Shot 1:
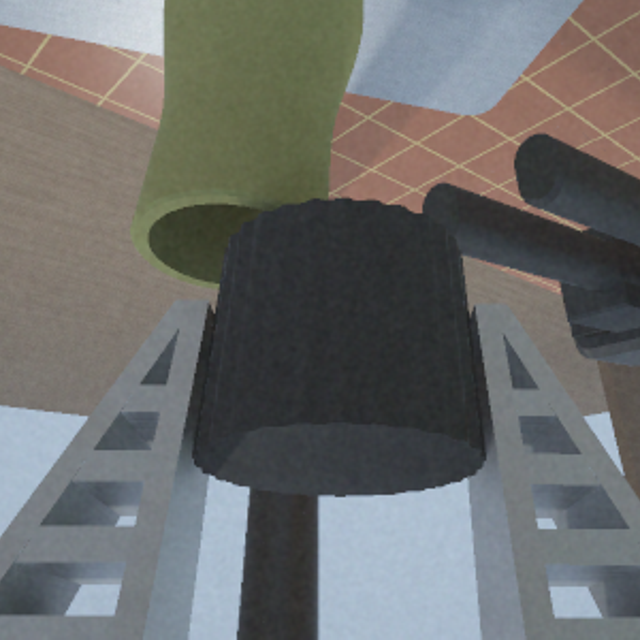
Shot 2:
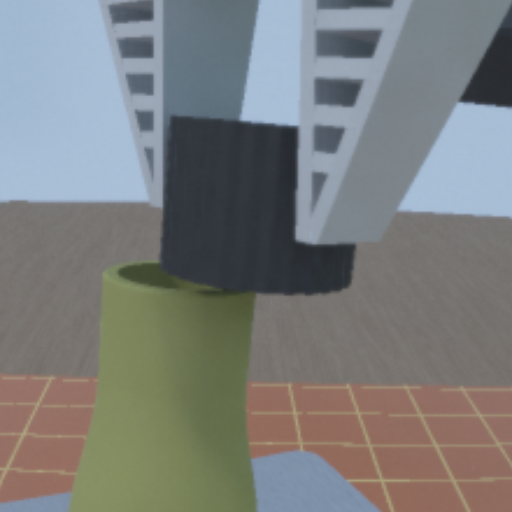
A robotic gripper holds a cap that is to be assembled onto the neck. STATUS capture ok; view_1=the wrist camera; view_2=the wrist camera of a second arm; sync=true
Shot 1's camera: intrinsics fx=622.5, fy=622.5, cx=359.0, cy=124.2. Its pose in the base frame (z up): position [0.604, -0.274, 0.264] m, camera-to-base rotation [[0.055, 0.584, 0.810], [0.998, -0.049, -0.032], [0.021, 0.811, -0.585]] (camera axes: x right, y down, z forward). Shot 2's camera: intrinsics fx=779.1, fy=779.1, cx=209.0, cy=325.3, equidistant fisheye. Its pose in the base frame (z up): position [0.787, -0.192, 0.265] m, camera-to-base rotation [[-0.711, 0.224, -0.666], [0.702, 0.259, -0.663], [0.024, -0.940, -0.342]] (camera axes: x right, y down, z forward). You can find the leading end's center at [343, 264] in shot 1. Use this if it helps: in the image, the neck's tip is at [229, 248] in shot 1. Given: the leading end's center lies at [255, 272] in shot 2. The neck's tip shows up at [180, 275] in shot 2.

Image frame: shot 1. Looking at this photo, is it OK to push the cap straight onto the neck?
No. Move the cap 17 mm left and 5 mm away from the camera. Then slide it straight on.
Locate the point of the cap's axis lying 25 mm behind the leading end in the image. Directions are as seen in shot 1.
[339, 455]
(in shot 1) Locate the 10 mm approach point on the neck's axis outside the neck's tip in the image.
[219, 311]
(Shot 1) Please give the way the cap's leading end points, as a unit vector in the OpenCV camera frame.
[0.00, -0.75, 0.66]
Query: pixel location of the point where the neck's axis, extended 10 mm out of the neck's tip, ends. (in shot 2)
[183, 223]
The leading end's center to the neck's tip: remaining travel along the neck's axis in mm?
4 mm
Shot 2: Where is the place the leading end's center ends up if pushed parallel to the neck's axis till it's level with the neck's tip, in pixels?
[253, 294]
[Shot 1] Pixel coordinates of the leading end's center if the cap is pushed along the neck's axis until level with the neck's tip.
[344, 240]
